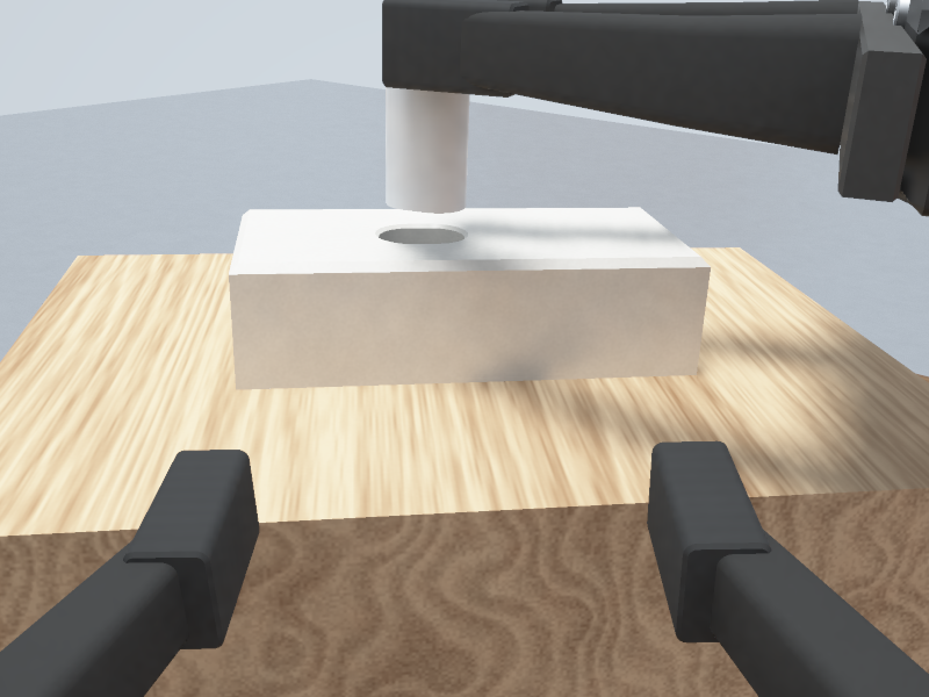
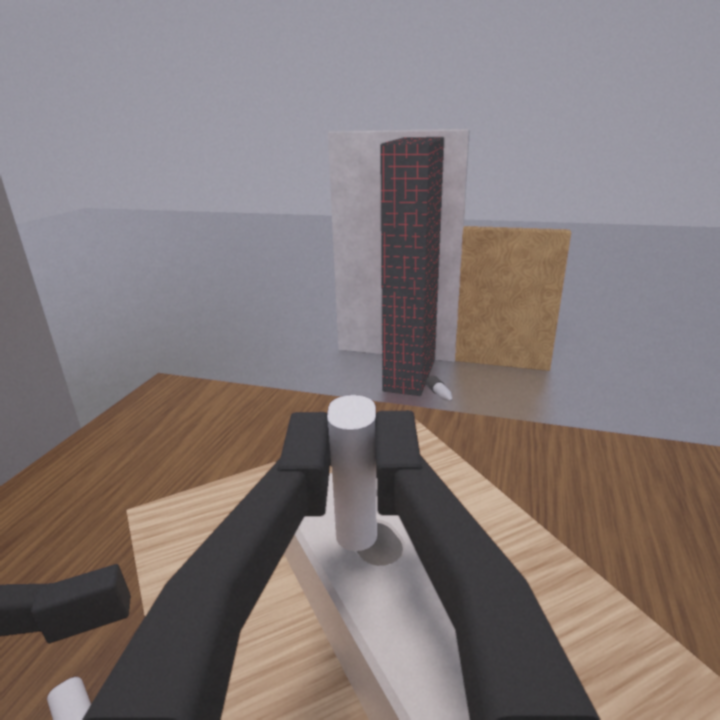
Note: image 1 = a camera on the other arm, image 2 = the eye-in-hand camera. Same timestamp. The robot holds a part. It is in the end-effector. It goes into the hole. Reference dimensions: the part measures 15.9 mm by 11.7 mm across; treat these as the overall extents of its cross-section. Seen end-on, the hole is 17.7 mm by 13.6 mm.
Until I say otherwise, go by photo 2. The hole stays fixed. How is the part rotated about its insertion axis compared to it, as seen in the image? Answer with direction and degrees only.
clockwise 29 degrees

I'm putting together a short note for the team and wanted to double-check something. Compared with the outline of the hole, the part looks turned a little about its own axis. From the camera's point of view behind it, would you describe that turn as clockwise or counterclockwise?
Clockwise

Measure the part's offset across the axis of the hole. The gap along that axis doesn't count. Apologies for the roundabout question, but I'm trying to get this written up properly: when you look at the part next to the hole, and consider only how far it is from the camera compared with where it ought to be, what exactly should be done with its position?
Move it farther from the camera

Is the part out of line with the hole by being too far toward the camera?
Yes

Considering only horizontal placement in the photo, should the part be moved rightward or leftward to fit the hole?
It should be moved rightward.

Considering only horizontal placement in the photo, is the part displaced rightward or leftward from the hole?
It's displaced leftward.

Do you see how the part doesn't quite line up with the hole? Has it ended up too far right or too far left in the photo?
It's ended up too far left.
